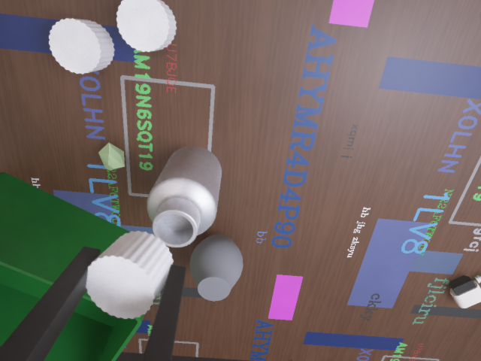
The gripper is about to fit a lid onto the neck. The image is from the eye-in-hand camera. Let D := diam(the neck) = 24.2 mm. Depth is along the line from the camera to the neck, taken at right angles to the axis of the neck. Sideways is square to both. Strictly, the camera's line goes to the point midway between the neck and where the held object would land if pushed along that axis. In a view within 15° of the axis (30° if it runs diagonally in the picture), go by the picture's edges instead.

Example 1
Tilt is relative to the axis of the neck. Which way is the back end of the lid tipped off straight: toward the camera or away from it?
The back end is tipped toward the camera.

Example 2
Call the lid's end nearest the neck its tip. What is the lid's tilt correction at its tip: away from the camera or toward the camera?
The tip needs 5° toward the camera.

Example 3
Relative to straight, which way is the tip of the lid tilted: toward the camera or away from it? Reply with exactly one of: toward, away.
away

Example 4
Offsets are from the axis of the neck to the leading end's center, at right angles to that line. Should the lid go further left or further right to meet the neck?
right

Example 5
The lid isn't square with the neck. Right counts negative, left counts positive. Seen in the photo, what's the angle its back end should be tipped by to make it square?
-11°

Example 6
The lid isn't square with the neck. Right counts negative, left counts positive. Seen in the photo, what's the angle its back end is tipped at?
11°
